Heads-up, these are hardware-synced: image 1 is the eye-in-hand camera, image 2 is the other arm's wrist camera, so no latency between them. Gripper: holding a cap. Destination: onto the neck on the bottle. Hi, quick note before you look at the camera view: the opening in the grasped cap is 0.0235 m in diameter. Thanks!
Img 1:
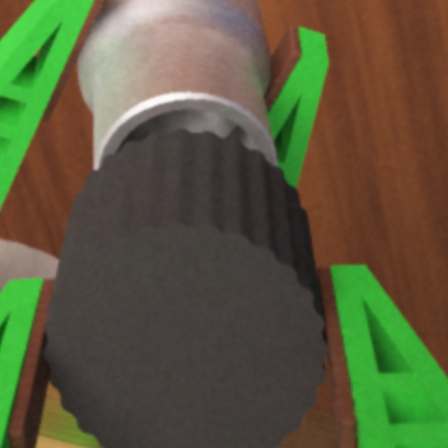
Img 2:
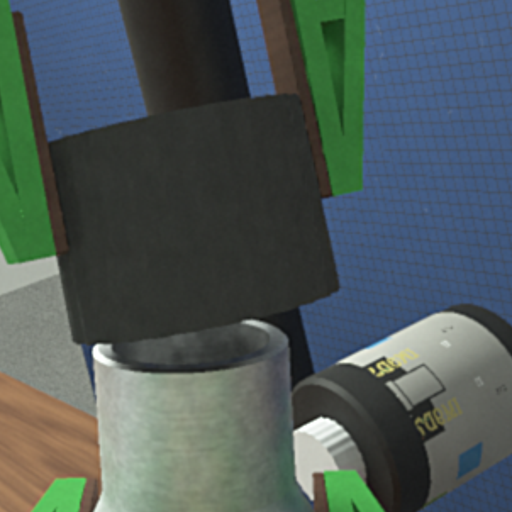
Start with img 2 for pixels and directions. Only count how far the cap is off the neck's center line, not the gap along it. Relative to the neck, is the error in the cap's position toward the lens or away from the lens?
Toward the lens

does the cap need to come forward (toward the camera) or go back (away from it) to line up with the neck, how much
back, 6.3 mm

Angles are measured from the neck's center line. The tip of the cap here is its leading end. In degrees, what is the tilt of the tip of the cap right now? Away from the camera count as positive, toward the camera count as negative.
-8.1°

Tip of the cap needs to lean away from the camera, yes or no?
Yes

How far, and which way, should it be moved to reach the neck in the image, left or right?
1.9 mm left

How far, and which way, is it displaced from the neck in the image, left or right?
1.9 mm right

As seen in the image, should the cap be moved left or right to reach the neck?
Left

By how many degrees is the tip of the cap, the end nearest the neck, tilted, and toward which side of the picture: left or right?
8.0° to the right

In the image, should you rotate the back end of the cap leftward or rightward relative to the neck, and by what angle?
Rightward, 8.0°

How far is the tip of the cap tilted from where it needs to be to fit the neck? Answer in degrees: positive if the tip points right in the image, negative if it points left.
+8.0°
